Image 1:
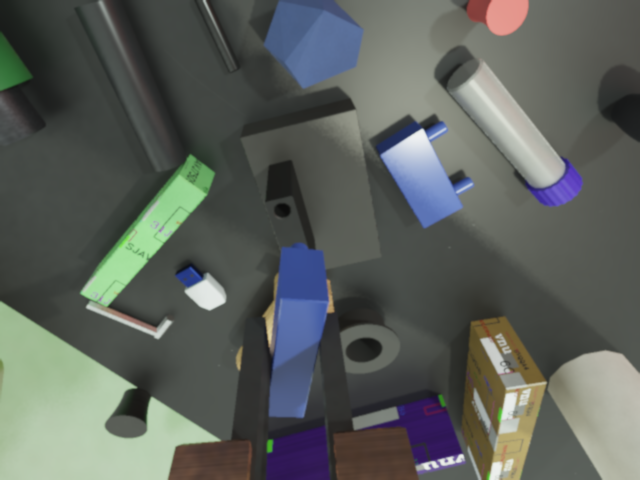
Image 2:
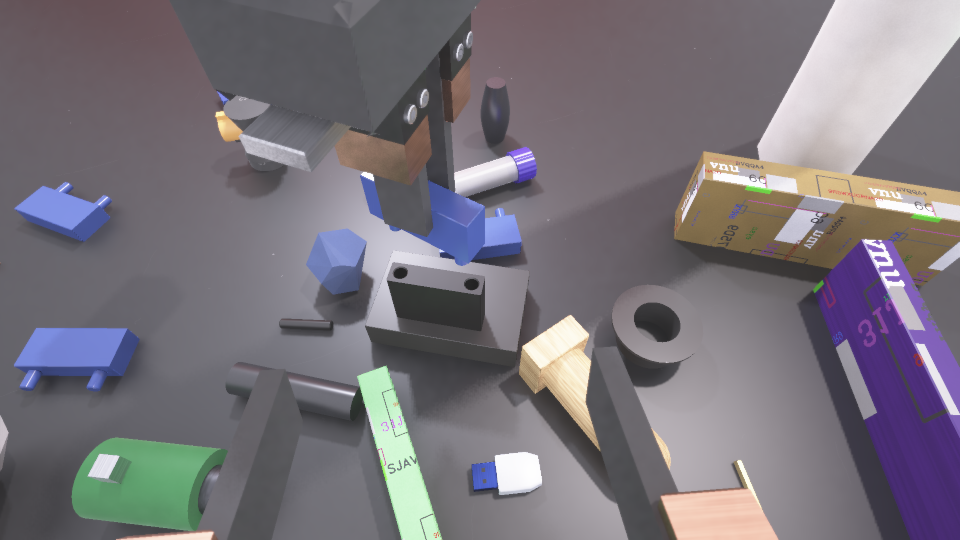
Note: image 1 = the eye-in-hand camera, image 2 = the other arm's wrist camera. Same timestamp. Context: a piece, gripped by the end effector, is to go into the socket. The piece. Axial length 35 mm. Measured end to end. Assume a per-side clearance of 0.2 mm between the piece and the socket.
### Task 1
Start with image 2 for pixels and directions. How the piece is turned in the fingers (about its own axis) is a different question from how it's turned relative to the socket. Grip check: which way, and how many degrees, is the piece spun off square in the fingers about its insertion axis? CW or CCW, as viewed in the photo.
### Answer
CW 10°
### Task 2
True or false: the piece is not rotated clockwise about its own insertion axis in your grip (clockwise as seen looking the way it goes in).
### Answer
False
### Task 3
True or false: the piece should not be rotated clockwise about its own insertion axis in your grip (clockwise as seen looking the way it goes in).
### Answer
True
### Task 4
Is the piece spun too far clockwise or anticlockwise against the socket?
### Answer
clockwise
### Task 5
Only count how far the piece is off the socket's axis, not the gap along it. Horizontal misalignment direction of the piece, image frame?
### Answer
left
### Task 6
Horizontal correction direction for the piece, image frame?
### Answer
right
